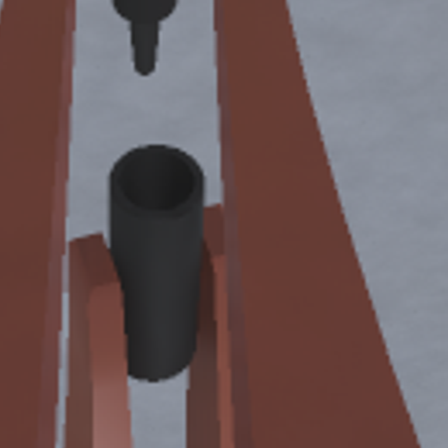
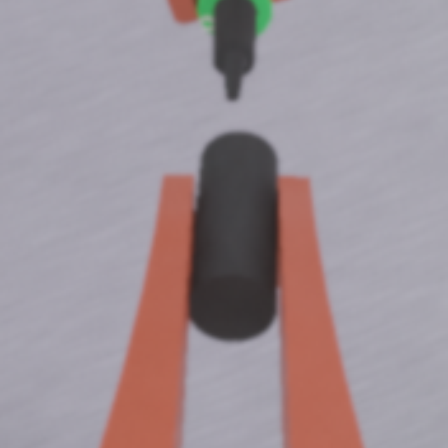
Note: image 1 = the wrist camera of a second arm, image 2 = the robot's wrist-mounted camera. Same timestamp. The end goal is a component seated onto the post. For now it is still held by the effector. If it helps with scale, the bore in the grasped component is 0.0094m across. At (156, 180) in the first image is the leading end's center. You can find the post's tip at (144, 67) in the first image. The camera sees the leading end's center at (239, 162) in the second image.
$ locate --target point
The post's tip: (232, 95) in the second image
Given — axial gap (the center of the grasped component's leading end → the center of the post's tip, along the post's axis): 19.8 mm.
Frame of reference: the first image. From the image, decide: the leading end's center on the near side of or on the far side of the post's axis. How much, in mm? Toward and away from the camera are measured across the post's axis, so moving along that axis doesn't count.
0.5 mm to the near side
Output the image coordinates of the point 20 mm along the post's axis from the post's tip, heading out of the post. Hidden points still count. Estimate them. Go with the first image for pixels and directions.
(144, 178)
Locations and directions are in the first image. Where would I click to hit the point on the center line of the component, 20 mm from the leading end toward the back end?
(153, 281)
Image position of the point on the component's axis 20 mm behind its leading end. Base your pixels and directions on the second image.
(235, 245)
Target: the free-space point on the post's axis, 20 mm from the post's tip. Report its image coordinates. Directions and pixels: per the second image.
(230, 167)
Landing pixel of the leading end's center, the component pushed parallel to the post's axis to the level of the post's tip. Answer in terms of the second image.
(240, 91)
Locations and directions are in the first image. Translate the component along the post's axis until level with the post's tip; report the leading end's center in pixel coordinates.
(157, 70)
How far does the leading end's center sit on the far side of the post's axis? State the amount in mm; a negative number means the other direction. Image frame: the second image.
-0.9
